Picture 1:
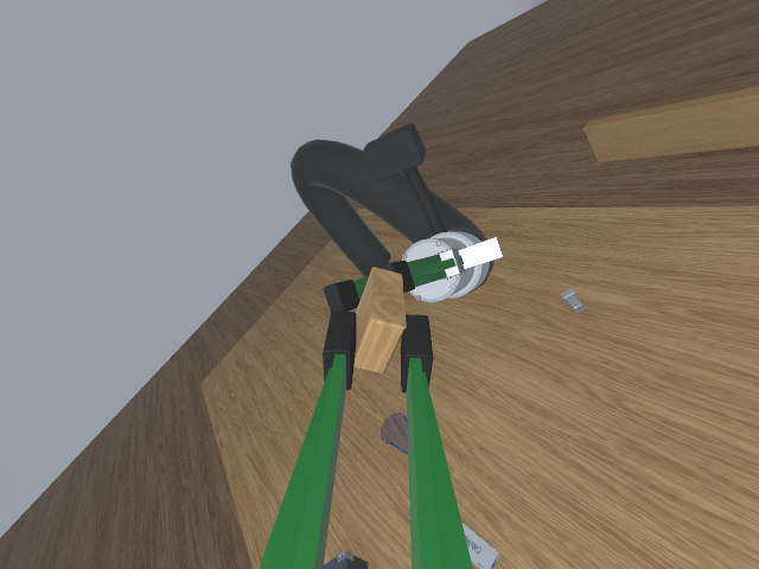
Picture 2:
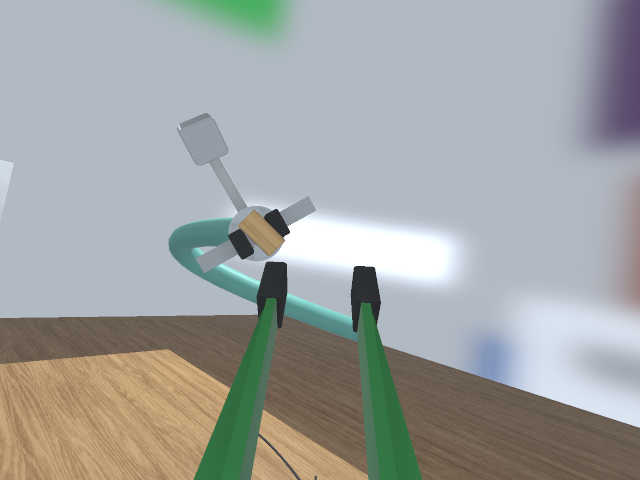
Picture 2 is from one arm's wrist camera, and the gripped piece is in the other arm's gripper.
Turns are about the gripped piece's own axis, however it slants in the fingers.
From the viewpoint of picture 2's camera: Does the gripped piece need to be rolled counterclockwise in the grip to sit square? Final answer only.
No
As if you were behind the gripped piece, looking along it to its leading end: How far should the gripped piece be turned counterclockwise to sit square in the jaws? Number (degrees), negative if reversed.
+16
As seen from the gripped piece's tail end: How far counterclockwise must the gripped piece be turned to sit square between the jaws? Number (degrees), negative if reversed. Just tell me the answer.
+16
